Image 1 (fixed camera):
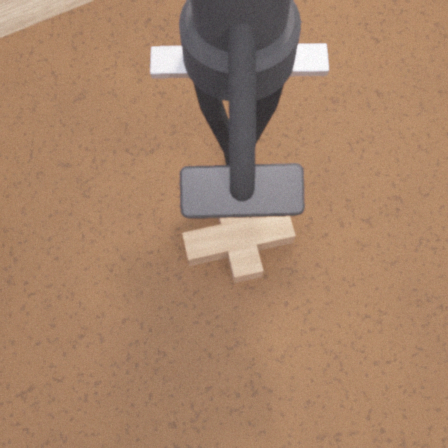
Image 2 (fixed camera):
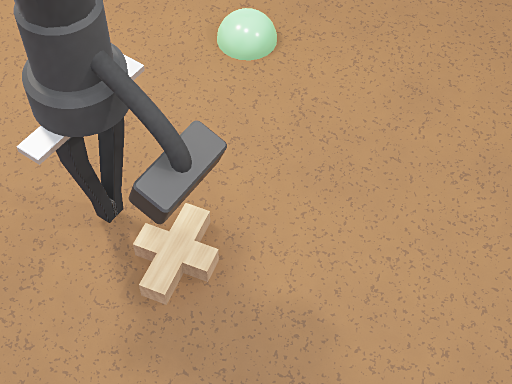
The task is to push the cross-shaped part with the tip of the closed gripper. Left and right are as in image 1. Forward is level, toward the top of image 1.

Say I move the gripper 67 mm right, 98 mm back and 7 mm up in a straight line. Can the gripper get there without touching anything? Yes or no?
No
